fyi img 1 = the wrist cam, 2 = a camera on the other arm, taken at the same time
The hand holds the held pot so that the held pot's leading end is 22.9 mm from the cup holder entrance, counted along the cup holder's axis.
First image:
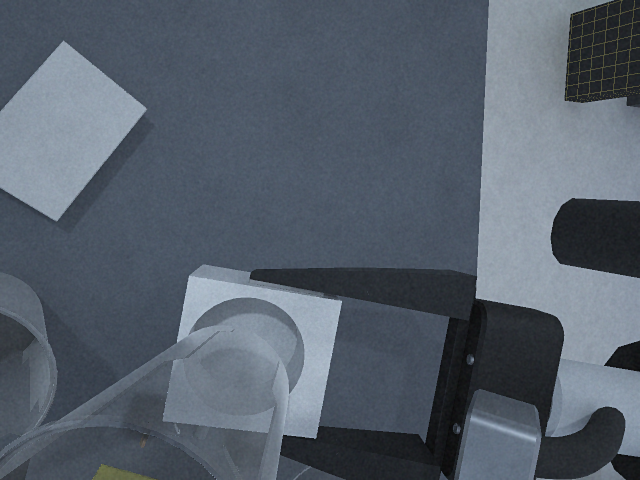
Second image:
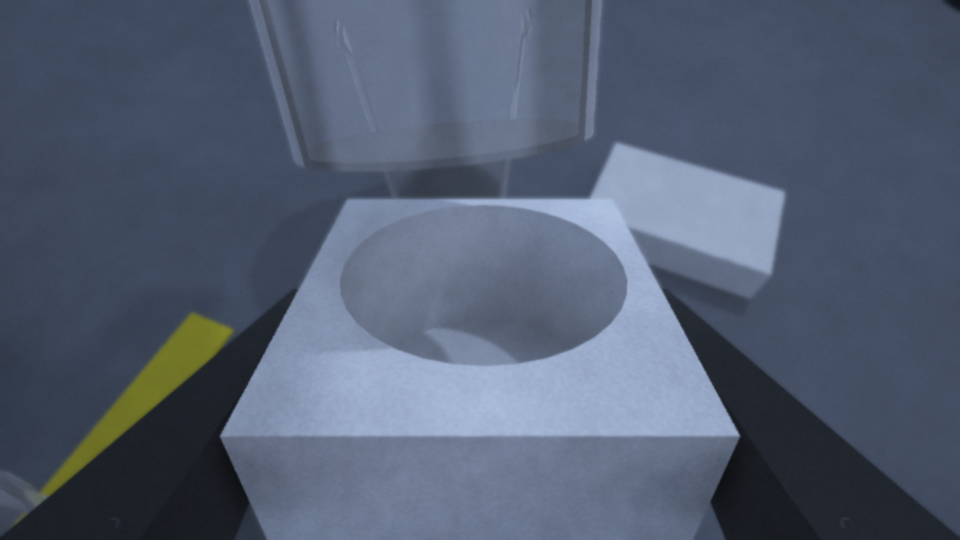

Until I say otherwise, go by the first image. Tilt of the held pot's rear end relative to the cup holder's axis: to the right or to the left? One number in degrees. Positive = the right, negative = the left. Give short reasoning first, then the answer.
Tip at (224, 388)
50 mm back along its center line: (179, 459)
If it were straight, that would be at (213, 451)
The difference has a component of 33.8 px to the left
At about 3.47 px/mm, that's 33.8 / 3.47 = 9.7 mm
Its rear end leans asin(9.7 / 50) = 11° that way, so its tip points to the right
Answer: -11
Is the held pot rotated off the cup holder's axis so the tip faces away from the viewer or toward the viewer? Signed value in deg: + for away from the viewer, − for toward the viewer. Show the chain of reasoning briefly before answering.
Tip at (224, 388)
50 mm back along its center line: (179, 459)
If it were straight, that would be at (213, 451)
The difference has a component of 11.5 px away from the viewer
At about 3.34 px/mm, that's 11.5 / 3.34 = 3.4 mm
Its rear end leans asin(3.4 / 50) = 4° that way, so its tip points toward the viewer
Answer: -4
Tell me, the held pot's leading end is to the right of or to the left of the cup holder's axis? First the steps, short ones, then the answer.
Tip at (224, 388), cup holder at (245, 356)
Gap along the axis ≈ 22.9 mm
Pushed straight in, it lands at (228, 369)
Its miss has a component of 15.2 px to the left
Scale that way ≈ 2.2 px/mm
Offset = 15.2 / 2.2 = 6.9 mm
Answer: left
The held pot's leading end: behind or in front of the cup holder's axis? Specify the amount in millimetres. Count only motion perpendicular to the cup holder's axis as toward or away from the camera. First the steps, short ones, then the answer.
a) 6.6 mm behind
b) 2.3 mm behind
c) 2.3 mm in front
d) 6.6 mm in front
The first image: tip at (224, 388), cup holder at (245, 356)
The second image: tip at (445, 141), cup holder at (483, 266)
Let g be the gap along the axis, d the offset away from the first image's camera, and s the offset to the right in the first image
s ≈ -6.9 mm
In the first image it looks 12.7 mm out along the axis: 0.29 g + 0.96 d + 0.05 s = 12.7
In the second image it looks 22.8 mm out along the axis: 0.84 g - 0.04 d - 0.54 s = 22.8
Solving: g = 23.0 mm, d = 6.6 mm
Answer: a
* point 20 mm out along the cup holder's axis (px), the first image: (244, 371)
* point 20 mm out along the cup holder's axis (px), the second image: (483, 170)
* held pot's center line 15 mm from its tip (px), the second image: (435, 52)
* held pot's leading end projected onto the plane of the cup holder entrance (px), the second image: (449, 249)
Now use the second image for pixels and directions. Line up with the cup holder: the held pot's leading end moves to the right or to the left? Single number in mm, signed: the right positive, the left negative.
6.8
